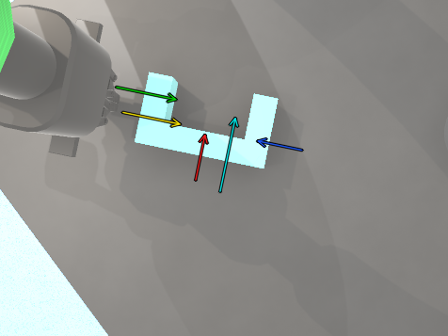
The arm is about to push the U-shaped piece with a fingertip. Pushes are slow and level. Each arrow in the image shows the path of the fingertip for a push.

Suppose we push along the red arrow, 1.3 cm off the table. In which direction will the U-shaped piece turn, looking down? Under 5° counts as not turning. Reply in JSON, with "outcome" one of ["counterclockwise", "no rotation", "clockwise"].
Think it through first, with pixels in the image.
The push goes from (195, 180) to (204, 135).
In the image, it goes mostly up.
The center of mass is at (206, 129).
The push's line passes through the center of mass.
Pushing up, through the center of mass, slides it with almost no turn.
Answer: {"outcome": "no rotation"}
